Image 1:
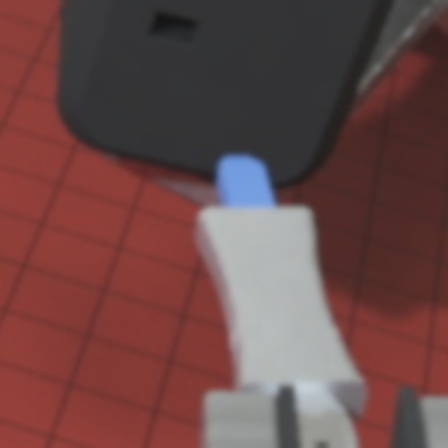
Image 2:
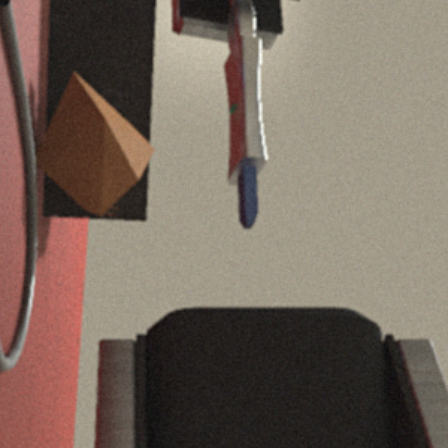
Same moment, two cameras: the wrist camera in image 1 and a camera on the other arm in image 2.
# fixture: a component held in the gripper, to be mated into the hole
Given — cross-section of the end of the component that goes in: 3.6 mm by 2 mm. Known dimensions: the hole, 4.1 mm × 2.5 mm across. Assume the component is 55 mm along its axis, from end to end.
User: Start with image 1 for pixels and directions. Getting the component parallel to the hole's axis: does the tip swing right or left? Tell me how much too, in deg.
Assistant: right, 6.4°
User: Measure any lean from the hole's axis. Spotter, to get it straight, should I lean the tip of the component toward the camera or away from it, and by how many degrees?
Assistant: Away from the camera, 2.4°
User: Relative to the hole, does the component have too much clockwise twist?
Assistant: No.
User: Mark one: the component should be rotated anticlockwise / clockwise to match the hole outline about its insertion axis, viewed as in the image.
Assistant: clockwise
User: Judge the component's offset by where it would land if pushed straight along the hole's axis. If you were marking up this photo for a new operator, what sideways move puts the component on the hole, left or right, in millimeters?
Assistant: Left, 4.6 mm
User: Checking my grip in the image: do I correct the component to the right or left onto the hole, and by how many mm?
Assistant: Left, 4.6 mm
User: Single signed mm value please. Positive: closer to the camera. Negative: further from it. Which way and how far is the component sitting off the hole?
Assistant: -1.8
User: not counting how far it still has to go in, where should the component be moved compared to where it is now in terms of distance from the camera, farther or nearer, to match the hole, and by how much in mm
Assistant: nearer, 1.8 mm
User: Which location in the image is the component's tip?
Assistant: [236, 162]
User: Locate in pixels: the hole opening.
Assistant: [175, 29]
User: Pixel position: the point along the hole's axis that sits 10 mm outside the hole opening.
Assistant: [177, 87]
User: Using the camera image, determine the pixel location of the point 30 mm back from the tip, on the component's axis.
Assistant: [300, 399]
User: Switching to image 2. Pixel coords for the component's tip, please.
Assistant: [249, 226]
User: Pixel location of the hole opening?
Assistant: [253, 358]
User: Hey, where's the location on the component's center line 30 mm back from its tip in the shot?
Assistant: [242, 55]
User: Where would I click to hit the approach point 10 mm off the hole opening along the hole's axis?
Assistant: [249, 298]
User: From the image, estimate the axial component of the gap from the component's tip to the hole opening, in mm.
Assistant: 19.6 mm
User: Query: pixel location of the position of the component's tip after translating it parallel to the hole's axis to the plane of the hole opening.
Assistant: [255, 344]
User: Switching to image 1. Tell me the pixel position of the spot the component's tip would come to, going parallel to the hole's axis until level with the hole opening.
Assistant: [227, 44]
